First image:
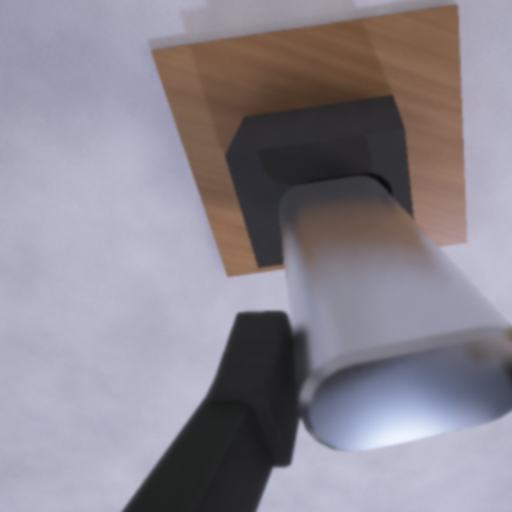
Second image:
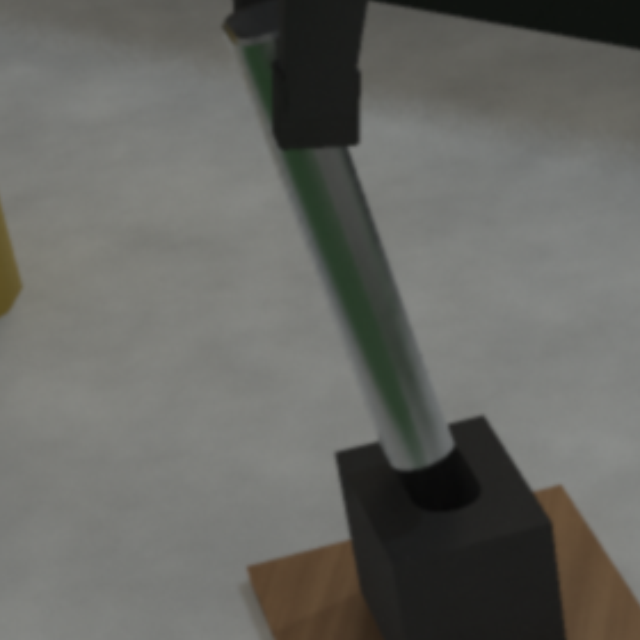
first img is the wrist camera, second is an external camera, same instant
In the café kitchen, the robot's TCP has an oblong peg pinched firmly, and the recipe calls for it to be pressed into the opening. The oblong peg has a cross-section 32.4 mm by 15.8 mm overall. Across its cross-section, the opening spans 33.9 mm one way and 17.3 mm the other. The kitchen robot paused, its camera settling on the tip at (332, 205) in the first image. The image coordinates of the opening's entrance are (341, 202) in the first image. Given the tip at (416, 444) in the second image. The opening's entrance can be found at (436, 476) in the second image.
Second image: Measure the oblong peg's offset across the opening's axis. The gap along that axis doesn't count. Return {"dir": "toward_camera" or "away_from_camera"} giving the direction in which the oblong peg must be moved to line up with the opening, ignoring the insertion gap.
{"dir": "away_from_camera"}

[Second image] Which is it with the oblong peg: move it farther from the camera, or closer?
Move it farther from the camera, 3 mm.

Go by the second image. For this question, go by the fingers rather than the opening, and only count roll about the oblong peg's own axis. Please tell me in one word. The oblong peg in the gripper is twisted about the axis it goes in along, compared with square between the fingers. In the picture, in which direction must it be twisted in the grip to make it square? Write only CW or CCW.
CW

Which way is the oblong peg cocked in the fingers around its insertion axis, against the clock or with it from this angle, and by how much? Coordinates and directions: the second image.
Against the clock, 2.3°

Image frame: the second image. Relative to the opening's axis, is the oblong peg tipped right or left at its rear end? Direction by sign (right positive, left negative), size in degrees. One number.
-10.1

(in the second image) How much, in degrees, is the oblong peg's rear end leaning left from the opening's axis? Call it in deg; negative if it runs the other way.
10.1

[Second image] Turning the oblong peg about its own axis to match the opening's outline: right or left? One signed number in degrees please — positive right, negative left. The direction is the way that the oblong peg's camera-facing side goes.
1.9

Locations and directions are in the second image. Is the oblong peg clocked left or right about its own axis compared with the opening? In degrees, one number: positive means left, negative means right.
1.9

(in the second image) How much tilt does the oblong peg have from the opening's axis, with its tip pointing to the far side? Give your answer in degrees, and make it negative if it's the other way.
-6.5

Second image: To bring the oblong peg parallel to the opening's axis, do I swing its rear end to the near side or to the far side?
near side

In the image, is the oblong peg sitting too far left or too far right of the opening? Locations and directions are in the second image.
Left
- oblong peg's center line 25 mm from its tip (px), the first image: (343, 228)
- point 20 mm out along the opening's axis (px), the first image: (342, 229)
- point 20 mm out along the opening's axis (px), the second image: (425, 406)
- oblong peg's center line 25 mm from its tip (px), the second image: (382, 352)
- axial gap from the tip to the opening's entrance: 12 mm
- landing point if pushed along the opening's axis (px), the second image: (422, 484)
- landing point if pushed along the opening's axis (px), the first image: (333, 191)

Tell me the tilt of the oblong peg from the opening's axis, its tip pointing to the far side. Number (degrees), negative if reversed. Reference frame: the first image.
9.9

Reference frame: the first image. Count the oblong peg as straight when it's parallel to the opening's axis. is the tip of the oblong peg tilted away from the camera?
yes
